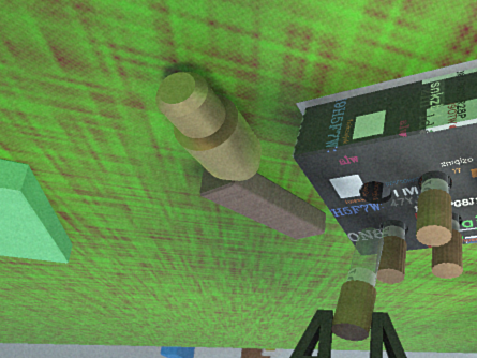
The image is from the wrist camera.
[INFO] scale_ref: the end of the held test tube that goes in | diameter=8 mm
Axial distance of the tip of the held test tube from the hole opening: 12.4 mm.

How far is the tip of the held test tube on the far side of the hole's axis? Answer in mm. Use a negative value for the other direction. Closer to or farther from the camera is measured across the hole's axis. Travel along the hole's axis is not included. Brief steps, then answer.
Leading end at (372, 231), hole at (375, 193)
Gap along the axis ≈ 12.4 mm
Pushed straight in, it lands at (376, 200)
Its miss has a component of 7.6 px away from the camera
Scale that way ≈ 2.05 px/mm
Offset = 7.6 / 2.05 = 3.7 mm
=> 3.7

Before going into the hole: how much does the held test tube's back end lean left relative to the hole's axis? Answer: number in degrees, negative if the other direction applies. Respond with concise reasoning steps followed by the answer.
Leading end at (372, 231)
30 mm back along its center line: (353, 315)
If it were straight, that would be at (361, 320)
The difference has a component of 8.4 px left
At about 3.74 px/mm, that's 8.4 / 3.74 = 2.2 mm
Its back end leans asin(2.2 / 30) = 4° that way, so its leading end points right
=> 4

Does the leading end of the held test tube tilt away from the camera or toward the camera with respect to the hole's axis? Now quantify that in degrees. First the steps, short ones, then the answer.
Leading end at (372, 231)
30 mm back along its center line: (353, 315)
If it were straight, that would be at (361, 320)
The difference has a component of 3.5 px toward the camera
At about 1.48 px/mm, that's 3.5 / 1.48 = 2.4 mm
Its back end leans asin(2.4 / 30) = 5° that way, so its leading end points away from the camera
=> Away, 5°

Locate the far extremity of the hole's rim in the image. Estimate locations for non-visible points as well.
(374, 203)

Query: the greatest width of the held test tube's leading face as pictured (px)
12 px

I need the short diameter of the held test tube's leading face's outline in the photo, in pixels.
8 px

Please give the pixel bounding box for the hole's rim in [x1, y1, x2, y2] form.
[359, 181, 392, 203]

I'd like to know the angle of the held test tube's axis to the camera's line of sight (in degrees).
50°

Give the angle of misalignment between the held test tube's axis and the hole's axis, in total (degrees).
6°
